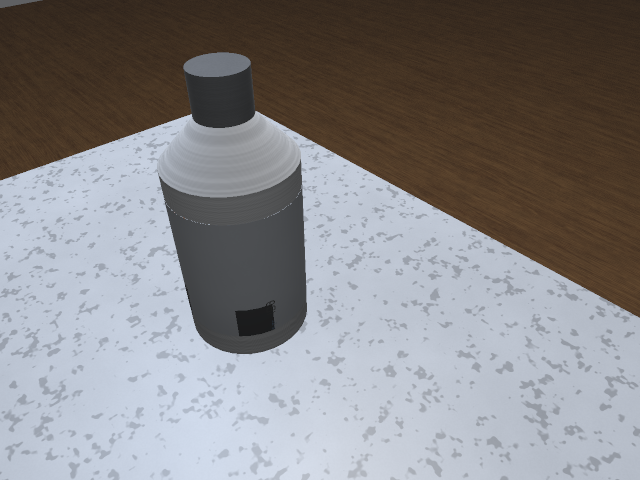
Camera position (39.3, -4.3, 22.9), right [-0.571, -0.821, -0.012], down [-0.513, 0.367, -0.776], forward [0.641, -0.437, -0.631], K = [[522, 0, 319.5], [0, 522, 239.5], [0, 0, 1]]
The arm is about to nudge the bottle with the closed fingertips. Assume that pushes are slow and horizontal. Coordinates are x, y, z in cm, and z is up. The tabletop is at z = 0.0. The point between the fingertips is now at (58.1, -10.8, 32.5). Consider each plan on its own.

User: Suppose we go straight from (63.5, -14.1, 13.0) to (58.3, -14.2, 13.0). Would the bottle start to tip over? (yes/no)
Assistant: yes

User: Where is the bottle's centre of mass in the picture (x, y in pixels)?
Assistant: (239, 229)

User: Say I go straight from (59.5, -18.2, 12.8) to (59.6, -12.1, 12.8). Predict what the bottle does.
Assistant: It starts to tip over.
